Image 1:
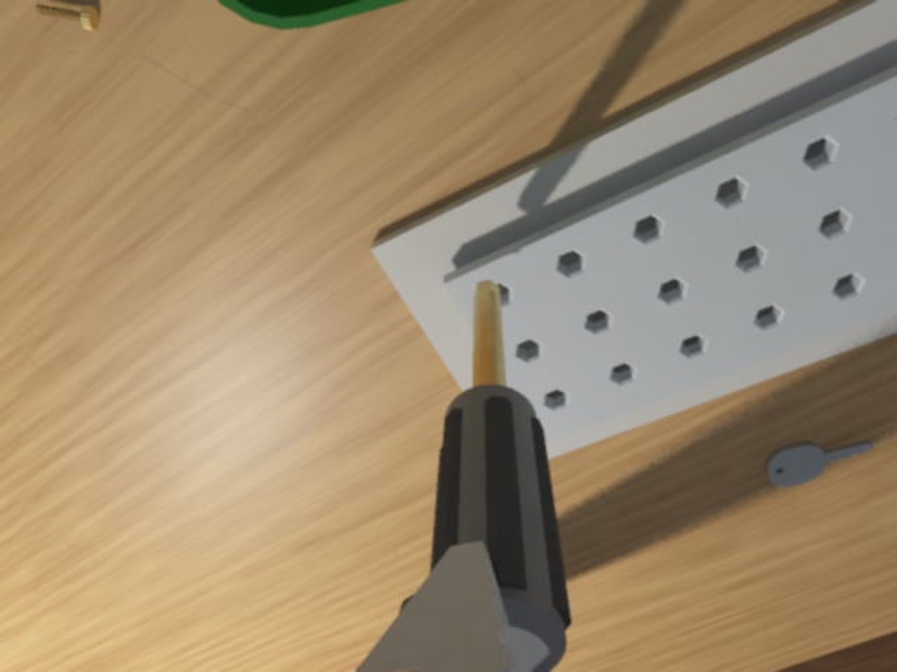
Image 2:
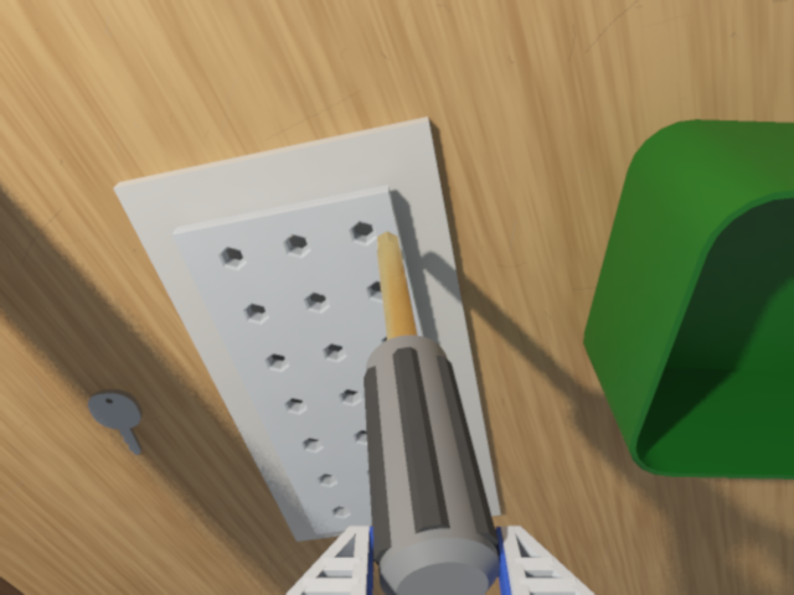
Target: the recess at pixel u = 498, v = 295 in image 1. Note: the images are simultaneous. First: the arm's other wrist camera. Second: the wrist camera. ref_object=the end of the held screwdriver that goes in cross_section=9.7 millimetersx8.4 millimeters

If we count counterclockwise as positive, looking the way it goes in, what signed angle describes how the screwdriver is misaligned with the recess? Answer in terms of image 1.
-12.0°
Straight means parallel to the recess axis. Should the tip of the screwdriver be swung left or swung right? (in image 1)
It should be swung left.
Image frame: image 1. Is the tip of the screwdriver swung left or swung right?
It's swung right.
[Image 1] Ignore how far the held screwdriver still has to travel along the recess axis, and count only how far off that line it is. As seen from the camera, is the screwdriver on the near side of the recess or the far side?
near
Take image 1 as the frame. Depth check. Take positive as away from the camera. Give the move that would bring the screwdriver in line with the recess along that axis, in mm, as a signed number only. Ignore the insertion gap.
+9.9
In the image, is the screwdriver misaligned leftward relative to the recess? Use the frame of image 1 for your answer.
Yes
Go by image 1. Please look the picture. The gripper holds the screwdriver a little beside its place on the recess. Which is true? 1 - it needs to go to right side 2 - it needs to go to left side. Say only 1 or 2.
1
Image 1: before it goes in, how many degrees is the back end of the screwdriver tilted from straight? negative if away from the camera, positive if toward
+4.8°
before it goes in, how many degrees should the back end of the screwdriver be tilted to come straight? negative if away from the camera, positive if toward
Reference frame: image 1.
-4.8°
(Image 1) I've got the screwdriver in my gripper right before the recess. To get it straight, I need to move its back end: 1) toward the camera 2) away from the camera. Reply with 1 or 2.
2
